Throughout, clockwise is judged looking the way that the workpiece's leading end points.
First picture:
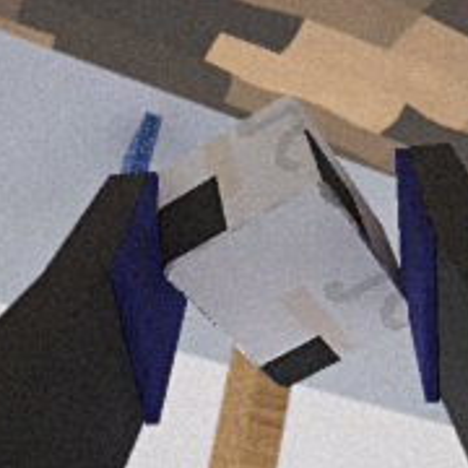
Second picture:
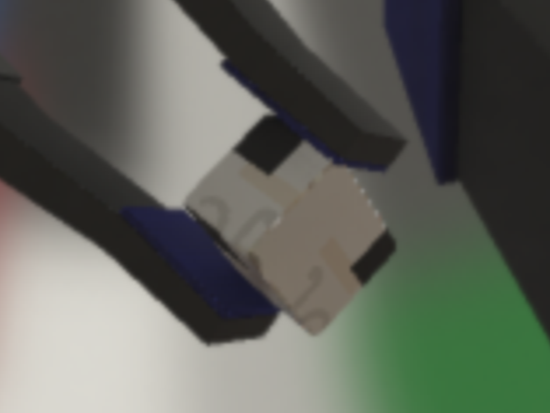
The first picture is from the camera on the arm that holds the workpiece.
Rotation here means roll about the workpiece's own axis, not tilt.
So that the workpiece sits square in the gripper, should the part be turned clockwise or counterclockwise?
clockwise
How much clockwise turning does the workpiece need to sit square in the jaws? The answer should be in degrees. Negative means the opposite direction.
23
